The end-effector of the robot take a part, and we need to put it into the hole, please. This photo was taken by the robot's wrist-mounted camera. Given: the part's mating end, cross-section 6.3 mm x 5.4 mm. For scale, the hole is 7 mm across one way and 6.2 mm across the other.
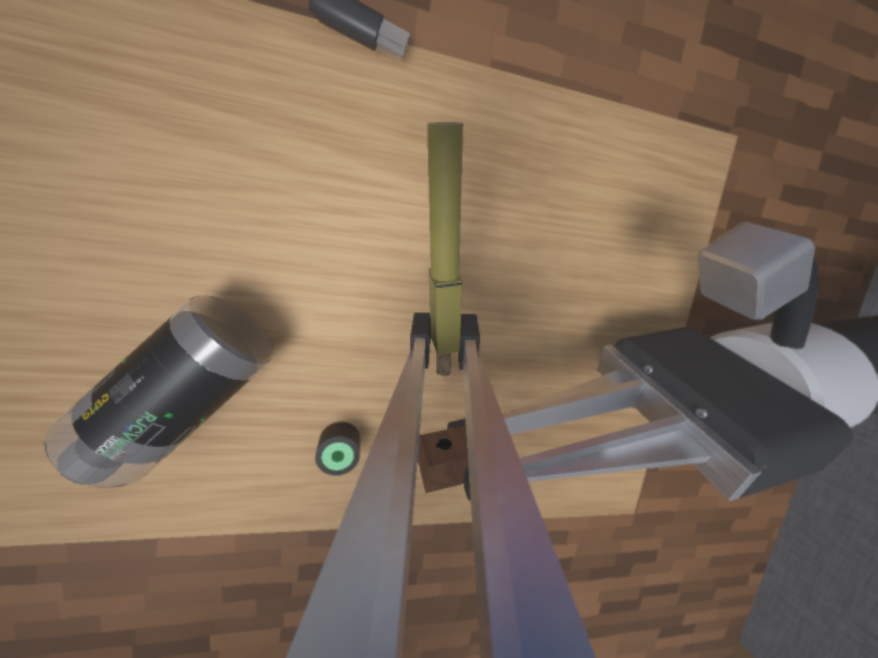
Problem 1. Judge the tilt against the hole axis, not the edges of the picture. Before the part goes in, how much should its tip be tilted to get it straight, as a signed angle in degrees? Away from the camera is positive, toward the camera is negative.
-2°
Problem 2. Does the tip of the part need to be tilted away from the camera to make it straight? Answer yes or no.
no
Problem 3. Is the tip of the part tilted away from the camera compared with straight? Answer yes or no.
yes
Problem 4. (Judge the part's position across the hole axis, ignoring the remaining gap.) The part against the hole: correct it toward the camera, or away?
toward the camera
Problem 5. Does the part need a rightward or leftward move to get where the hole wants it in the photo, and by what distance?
Rightward, 2 mm
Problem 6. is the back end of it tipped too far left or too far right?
left
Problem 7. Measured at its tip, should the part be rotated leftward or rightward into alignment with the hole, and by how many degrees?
Leftward, 2°
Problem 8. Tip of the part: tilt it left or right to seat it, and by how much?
Left by 2°
